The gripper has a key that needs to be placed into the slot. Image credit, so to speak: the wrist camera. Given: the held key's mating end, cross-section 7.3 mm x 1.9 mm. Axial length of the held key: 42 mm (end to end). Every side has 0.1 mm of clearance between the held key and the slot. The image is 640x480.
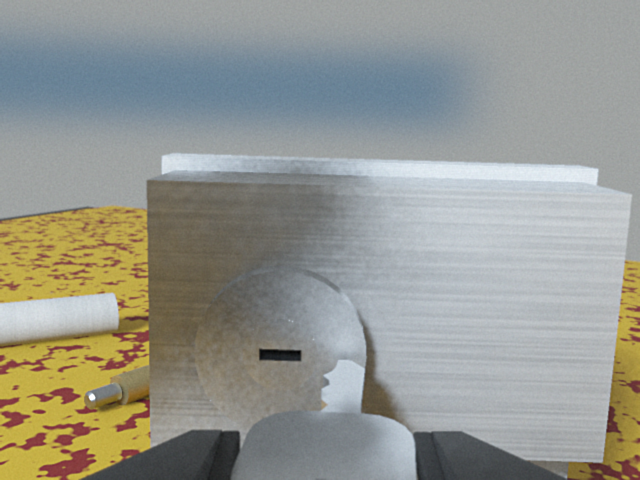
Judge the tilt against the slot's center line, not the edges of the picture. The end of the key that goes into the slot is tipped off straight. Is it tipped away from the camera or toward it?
toward
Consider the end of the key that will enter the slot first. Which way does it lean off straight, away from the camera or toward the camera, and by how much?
Toward the camera, 6°
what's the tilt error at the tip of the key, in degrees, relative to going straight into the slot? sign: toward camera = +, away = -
+6°
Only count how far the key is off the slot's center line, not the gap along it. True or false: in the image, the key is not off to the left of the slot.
True
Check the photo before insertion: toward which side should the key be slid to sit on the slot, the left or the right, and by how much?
The left, 11.4 mm
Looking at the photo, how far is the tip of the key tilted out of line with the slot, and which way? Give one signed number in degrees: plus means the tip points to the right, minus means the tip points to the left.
6°
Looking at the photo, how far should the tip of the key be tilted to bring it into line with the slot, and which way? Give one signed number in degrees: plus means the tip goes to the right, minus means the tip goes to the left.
-6°
